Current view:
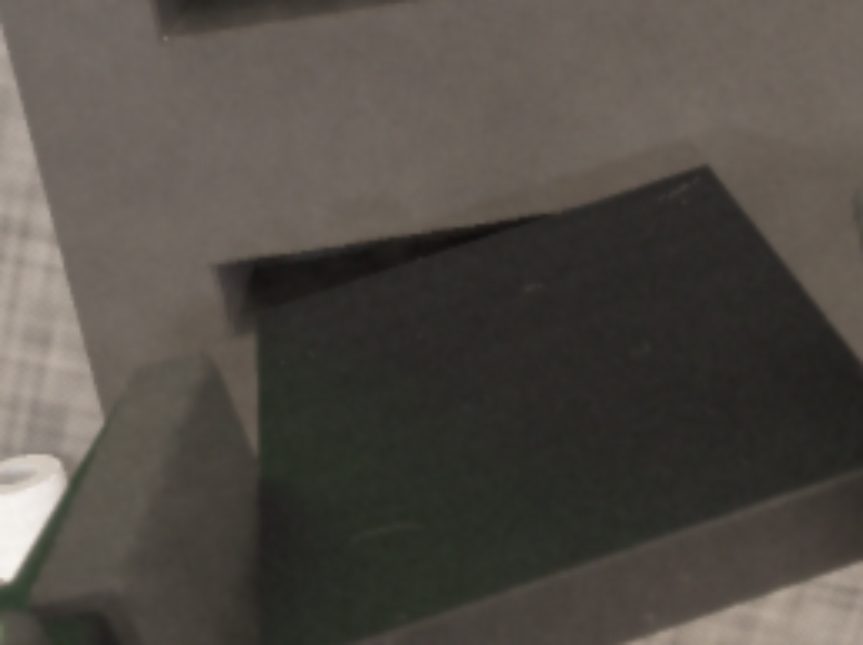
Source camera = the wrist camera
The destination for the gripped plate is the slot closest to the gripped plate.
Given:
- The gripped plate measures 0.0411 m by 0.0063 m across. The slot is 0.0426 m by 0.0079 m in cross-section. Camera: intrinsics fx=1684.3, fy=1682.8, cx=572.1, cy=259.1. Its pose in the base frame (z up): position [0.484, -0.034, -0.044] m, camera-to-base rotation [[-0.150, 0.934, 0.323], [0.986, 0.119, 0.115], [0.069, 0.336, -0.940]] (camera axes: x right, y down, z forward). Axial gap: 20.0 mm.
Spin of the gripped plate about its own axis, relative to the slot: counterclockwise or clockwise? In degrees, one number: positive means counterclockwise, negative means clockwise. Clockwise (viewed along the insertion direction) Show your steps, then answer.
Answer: Across its leading end, its midline runs from (268,343) to (715,194)
Matched to the slot, that would run from (259,314) to (720,224)
So it's rolled about 8° counterclockwise
Answer: 8

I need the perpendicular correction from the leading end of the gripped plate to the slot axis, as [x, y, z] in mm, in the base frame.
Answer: [8.0, -4.3, 0.0]

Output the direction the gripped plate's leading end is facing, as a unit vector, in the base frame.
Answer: [-0.03, -0.11, -0.99]

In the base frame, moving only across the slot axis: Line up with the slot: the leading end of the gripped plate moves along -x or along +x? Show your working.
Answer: Move right ≈ -5.4 mm, along [-0.15, 0.99, 0.00]
Move to the far side ≈ 7.3 mm, along [0.99, 0.15, 0.00]
x: -5.4 × -0.15 + 7.3 × 0.99 = 8.0 mm
Answer: +x

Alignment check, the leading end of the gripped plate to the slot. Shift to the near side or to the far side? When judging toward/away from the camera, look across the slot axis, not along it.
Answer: far side

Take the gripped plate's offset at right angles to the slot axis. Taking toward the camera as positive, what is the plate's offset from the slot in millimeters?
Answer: 7.3 mm

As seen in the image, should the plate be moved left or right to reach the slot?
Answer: Left

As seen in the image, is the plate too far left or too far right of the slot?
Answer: Too far right

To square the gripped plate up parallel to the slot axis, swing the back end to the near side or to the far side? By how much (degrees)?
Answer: near side, 3 deg

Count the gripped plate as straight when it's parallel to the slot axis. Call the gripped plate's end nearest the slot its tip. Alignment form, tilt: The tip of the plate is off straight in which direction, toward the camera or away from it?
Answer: The tip is off straight by 3° toward the camera.

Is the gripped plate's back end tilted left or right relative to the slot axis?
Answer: right

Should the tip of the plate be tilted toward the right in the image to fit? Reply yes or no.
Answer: yes

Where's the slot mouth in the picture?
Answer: (435,270)

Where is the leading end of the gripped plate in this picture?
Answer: (493,268)

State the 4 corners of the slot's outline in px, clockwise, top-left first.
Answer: (214,266), (641,200), (651,273), (231,339)

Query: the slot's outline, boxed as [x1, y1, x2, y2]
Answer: [214, 200, 651, 339]

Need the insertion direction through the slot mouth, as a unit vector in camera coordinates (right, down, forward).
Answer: [-0.07, -0.34, 0.94]

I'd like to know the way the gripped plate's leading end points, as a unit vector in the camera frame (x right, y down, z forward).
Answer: [-0.18, -0.37, 0.91]

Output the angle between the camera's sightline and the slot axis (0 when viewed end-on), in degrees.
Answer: 20 deg

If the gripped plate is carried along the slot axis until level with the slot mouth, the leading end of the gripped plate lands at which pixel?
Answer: (488,199)

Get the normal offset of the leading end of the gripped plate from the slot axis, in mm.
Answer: 9.1 mm
